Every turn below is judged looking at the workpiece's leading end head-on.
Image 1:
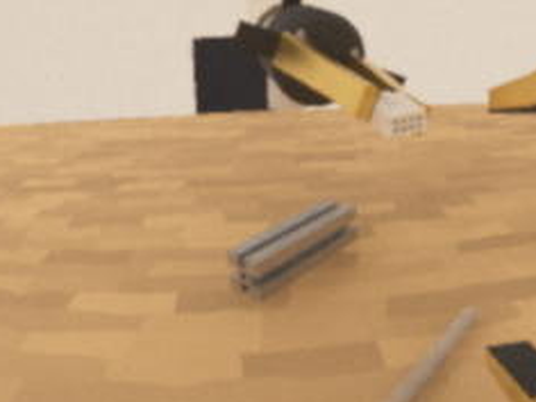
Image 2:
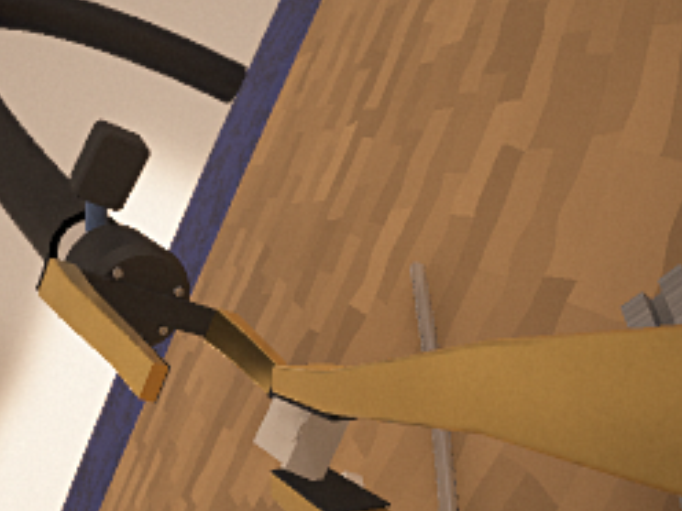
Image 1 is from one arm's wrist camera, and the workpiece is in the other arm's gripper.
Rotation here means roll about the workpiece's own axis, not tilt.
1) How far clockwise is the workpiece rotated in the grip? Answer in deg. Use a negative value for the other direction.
-26.3
